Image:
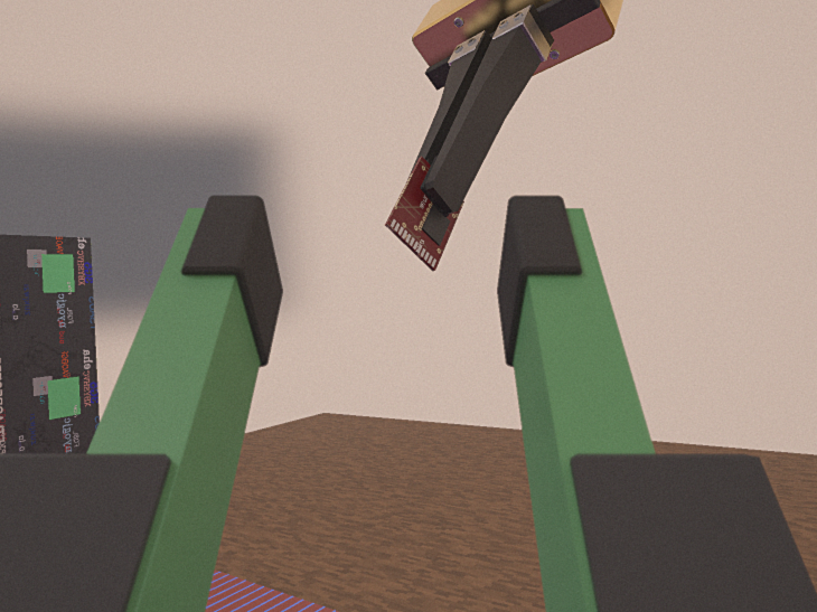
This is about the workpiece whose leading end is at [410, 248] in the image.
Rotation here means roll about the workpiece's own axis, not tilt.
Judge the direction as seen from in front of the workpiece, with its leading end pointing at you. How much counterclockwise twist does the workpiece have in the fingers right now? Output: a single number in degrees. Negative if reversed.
6
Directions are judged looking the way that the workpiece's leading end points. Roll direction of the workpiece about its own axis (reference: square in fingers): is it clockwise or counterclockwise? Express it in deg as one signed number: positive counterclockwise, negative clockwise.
-6
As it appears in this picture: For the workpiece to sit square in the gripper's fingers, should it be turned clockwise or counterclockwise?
clockwise
